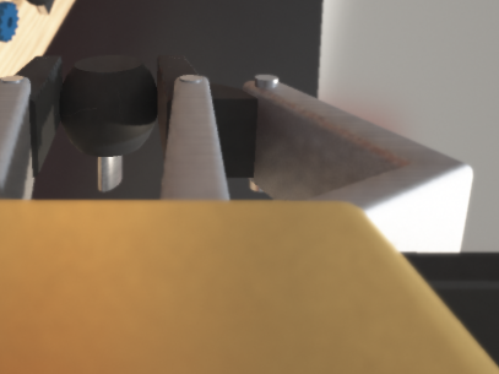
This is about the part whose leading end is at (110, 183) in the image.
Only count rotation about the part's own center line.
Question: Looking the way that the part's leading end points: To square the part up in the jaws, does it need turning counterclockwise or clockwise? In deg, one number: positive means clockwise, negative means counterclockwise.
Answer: -24.3

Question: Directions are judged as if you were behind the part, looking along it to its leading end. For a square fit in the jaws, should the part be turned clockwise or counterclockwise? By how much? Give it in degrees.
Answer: Counterclockwise, 24.3°

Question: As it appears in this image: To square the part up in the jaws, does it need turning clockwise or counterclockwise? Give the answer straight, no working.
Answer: Counterclockwise

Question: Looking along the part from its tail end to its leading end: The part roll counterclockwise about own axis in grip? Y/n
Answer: No
